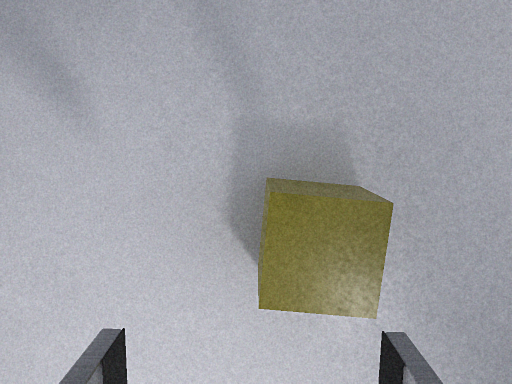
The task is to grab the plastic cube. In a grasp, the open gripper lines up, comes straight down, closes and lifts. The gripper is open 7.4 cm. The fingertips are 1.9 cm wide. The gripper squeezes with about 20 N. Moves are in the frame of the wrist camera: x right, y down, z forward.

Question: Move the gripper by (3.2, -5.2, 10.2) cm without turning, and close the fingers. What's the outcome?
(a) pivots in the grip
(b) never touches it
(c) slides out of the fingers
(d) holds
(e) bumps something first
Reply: d

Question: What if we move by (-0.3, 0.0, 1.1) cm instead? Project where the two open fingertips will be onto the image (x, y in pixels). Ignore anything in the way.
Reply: (128, 341) and (357, 344)
